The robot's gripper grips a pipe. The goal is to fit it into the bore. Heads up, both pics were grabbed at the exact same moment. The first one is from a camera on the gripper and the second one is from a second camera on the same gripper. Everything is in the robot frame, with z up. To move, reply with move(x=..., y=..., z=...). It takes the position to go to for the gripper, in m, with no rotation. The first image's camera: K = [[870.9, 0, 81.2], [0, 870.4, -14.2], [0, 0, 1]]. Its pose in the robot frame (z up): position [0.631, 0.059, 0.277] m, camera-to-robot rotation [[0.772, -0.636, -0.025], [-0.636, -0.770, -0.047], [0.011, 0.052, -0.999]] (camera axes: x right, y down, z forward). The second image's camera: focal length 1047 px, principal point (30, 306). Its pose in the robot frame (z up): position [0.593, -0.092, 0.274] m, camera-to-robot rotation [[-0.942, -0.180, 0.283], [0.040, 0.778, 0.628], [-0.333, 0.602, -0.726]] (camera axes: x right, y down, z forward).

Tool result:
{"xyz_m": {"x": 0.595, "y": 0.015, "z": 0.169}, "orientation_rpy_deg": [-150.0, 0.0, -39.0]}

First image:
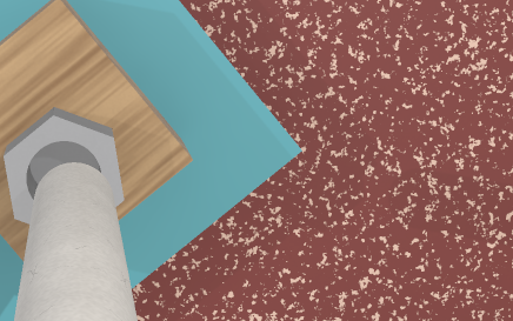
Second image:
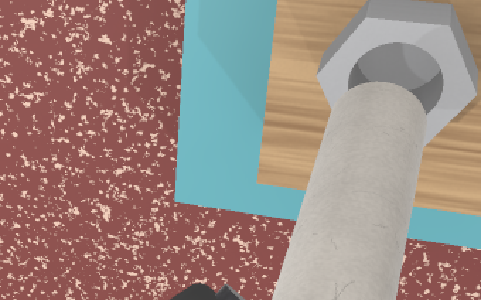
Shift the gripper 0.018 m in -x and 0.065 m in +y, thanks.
move(x=0.577, y=0.080, z=0.169)
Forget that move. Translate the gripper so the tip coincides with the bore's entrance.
move(x=0.593, y=0.017, z=0.148)
